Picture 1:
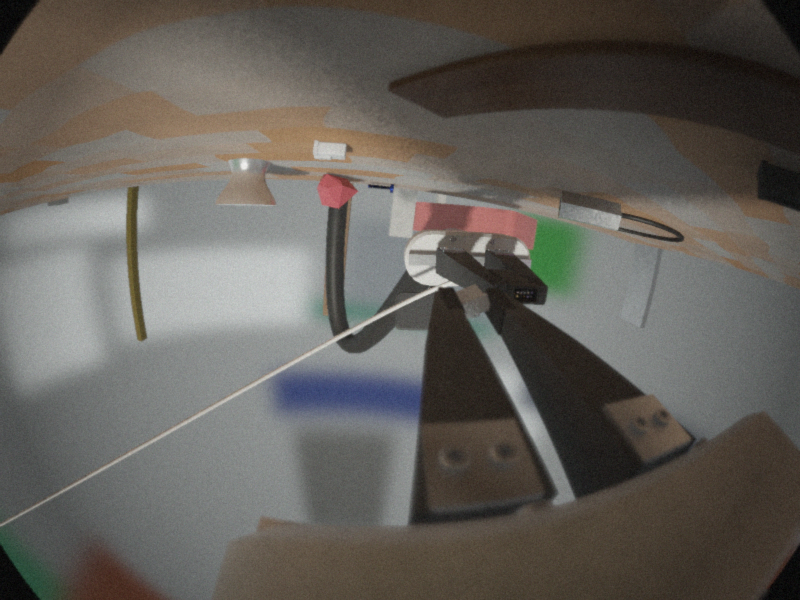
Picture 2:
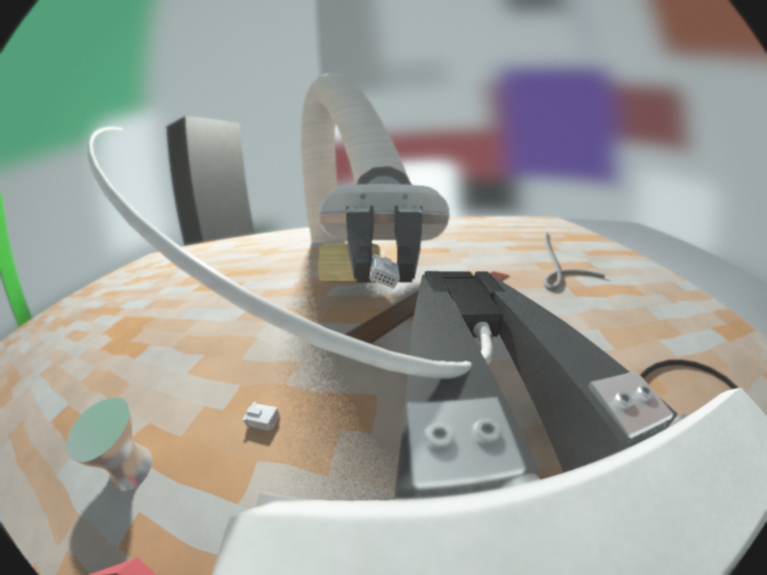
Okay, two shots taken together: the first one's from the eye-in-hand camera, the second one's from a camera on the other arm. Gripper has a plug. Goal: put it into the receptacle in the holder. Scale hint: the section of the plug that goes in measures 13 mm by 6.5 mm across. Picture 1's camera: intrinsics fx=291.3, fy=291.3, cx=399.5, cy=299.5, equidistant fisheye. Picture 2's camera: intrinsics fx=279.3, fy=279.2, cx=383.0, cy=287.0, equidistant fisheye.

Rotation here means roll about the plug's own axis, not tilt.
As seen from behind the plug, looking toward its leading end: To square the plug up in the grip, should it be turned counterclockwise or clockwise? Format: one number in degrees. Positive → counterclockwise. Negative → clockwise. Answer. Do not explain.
-23

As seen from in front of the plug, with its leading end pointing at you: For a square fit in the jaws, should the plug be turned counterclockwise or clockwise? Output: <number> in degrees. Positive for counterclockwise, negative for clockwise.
+23

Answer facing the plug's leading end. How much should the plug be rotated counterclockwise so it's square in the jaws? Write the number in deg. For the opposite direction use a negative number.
+23

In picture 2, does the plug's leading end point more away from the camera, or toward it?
Toward

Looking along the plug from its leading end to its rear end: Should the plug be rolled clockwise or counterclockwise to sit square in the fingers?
Counterclockwise
